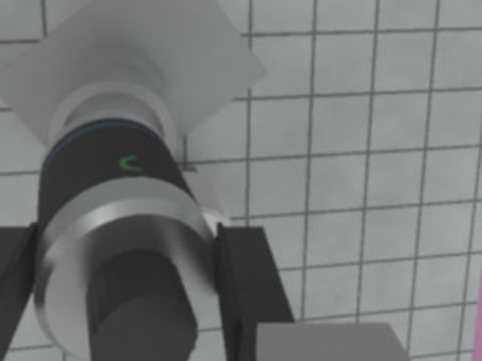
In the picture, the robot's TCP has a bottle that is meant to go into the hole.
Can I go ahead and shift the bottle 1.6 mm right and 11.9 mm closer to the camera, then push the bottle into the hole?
Not yet. That move goes the wrong way. Tilt the bottle's back end 8° left, pivoting on its leading end. Shift the bottle 1.6 mm right and 11.9 mm farther from the camera. Then guide it straight in.

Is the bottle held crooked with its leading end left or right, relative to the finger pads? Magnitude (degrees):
14° left

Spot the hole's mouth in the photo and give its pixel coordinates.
[113, 141]

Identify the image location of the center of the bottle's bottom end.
[106, 168]

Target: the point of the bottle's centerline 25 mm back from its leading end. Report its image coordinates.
[117, 218]

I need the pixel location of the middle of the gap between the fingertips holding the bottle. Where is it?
[127, 248]

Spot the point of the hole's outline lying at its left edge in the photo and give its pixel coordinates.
[60, 138]

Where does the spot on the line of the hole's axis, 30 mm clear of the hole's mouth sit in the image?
[110, 177]

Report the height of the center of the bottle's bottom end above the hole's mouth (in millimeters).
48.4

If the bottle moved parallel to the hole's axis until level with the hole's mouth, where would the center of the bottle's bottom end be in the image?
[111, 111]
